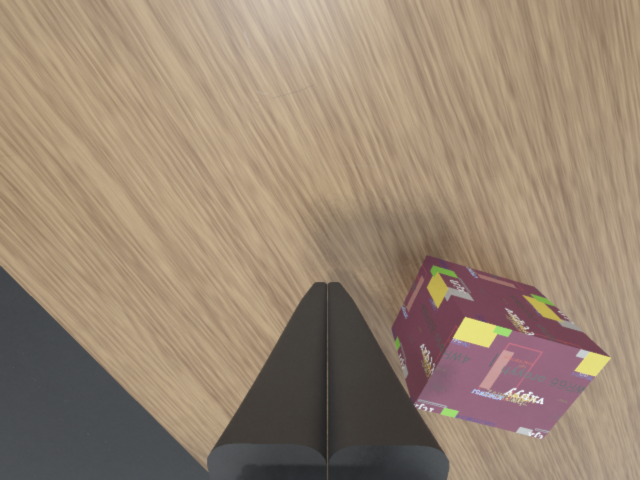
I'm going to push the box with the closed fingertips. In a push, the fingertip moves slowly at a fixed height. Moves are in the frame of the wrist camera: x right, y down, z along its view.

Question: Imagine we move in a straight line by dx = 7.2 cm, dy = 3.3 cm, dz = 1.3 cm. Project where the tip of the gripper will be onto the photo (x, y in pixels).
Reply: (465, 357)

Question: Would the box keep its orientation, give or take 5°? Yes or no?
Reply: Yes
